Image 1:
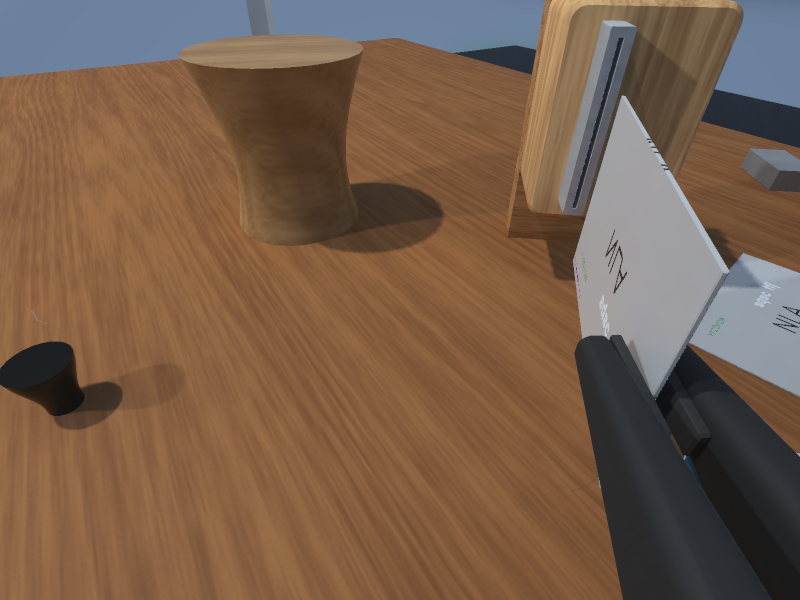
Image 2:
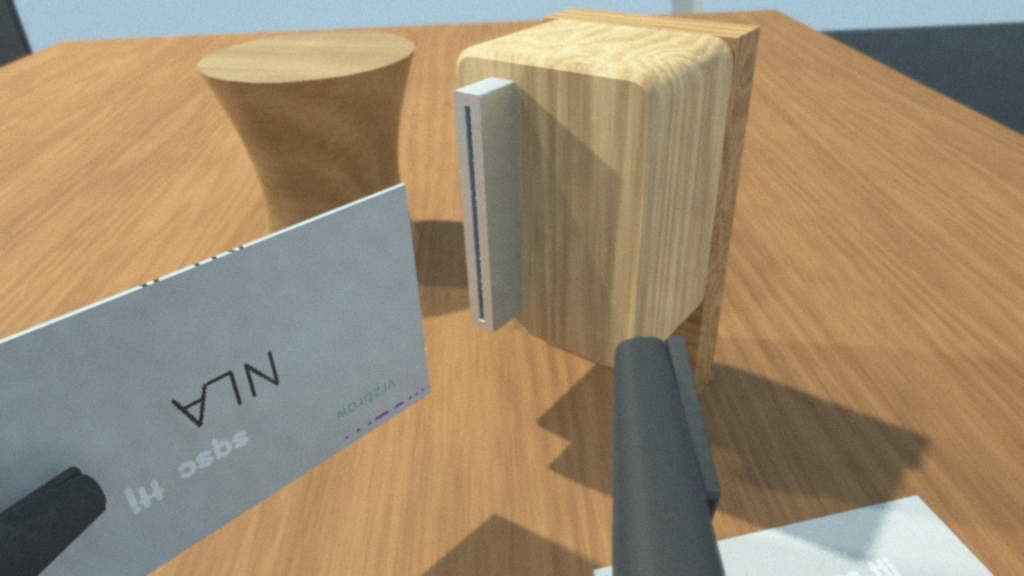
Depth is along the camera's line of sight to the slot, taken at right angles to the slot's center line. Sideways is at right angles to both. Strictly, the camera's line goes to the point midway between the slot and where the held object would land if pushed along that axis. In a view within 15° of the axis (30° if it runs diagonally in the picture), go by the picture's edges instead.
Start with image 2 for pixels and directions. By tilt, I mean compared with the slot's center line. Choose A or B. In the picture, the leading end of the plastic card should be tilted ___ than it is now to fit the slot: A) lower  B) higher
B
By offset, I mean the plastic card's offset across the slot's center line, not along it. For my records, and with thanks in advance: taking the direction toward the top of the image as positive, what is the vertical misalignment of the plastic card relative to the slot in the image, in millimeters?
-7.8 mm
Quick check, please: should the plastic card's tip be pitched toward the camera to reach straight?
No
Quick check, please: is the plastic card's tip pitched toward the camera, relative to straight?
Yes
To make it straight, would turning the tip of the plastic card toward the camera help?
No
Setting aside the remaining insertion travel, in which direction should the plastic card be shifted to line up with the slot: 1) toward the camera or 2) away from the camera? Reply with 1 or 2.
1
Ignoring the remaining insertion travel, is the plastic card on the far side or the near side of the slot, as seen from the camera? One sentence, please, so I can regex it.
It is on the far side.
